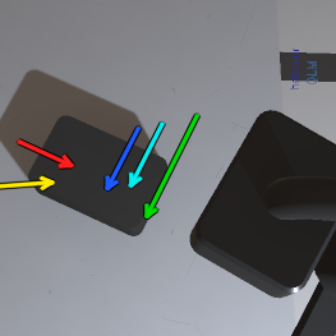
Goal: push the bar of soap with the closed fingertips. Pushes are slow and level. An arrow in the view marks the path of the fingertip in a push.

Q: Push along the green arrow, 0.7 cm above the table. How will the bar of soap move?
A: It slides, and turns clockwise by about 40° (seen from above).
